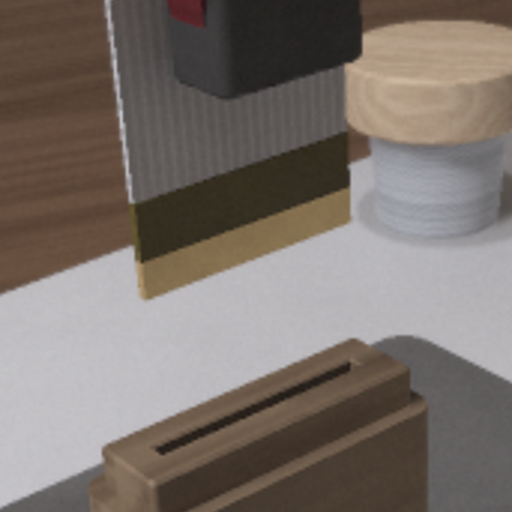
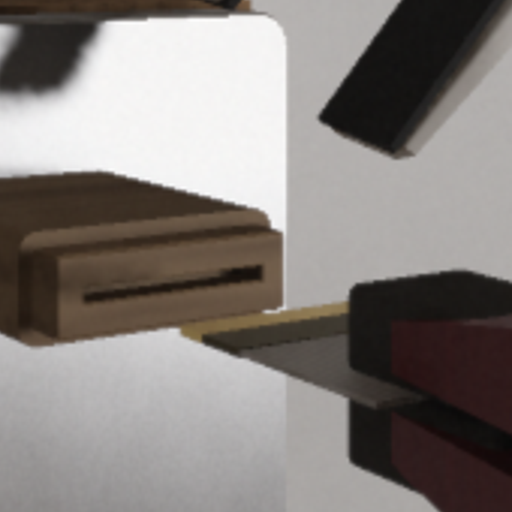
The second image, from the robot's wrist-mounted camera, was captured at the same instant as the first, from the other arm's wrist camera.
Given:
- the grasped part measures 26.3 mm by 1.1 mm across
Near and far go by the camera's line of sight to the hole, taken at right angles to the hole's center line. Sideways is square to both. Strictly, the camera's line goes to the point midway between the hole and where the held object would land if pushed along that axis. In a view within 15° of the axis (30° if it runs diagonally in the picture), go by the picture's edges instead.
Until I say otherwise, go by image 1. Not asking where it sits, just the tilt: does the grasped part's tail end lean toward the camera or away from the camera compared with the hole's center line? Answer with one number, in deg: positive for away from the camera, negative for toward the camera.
0
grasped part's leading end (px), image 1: [249, 258]
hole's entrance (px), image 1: [260, 404]
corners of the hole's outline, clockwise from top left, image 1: [152, 446], [350, 359], [360, 364], [162, 453]
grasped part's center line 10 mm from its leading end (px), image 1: [242, 165]
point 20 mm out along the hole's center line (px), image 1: [248, 233]
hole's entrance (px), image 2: [175, 284]
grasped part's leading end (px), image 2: [271, 316]
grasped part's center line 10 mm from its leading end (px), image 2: [336, 338]
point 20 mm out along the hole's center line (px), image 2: [288, 322]
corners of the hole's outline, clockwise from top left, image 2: [84, 288], [261, 265], [261, 280], [84, 303]
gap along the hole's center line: 17.3 mm
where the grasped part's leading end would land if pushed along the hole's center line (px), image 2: [175, 284]
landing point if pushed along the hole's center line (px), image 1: [260, 404]
